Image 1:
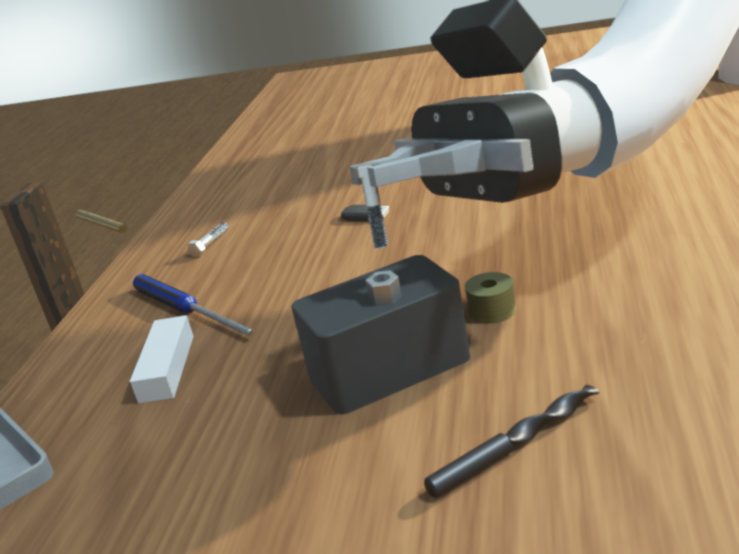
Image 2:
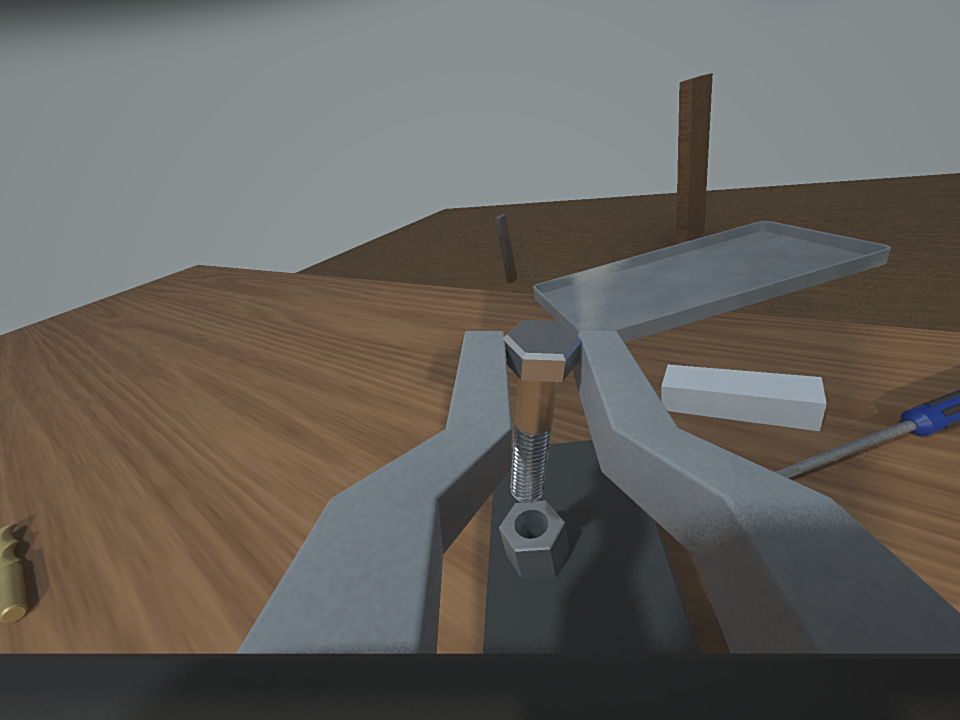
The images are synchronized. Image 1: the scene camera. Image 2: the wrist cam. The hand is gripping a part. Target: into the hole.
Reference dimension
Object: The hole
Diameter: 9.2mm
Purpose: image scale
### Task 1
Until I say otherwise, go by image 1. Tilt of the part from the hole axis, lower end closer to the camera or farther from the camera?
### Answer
Closer
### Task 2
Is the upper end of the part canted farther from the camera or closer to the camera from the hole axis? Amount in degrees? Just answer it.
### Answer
13 degrees farther
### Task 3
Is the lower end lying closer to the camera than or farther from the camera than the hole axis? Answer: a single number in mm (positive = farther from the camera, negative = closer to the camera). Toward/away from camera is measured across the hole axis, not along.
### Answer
+2.4
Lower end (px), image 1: (381, 247)
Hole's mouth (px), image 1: (381, 278)
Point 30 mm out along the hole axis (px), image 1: (371, 227)
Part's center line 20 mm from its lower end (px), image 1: (374, 210)
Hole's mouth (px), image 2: (531, 523)
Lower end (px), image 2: (526, 490)
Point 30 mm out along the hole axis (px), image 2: (512, 438)
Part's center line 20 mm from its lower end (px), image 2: (532, 431)
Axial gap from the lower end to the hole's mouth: 16.8 mm
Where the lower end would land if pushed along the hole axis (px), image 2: (536, 535)
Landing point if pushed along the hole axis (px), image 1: (386, 274)
